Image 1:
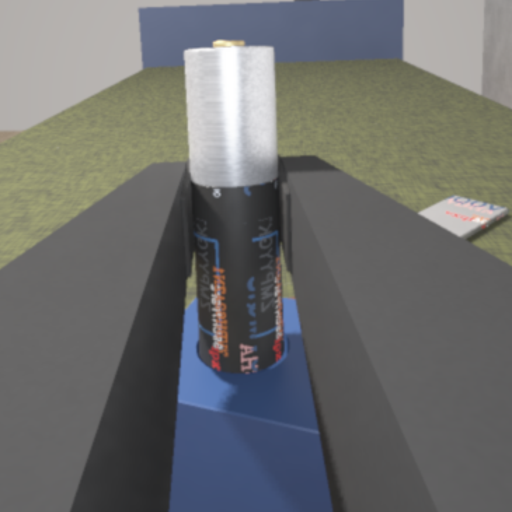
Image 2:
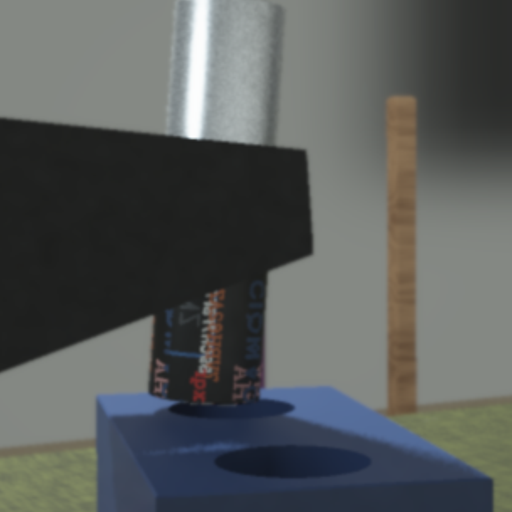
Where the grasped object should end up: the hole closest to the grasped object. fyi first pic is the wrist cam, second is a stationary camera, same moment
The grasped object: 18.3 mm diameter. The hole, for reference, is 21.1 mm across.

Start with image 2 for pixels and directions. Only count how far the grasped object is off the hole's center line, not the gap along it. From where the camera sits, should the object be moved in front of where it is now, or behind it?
behind
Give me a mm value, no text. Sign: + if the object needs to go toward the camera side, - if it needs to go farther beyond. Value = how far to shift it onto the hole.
-3
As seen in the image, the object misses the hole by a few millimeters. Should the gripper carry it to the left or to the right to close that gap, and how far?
To the right, 5 mm
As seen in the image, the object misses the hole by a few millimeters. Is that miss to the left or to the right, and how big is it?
To the left, 5 mm
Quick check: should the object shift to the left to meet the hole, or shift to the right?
It should shift to the right.
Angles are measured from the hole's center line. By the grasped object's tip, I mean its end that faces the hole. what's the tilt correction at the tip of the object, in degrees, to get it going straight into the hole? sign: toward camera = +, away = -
-2°
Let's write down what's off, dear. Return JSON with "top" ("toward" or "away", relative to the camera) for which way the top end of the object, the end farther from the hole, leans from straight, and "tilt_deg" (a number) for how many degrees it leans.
{"top": "away", "tilt_deg": 2}
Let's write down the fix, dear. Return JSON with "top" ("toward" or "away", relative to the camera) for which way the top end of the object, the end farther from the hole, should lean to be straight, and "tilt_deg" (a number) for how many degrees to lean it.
{"top": "toward", "tilt_deg": 2}
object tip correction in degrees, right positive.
4
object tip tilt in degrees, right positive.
-4
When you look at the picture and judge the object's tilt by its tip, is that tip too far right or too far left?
The tip is too far left.
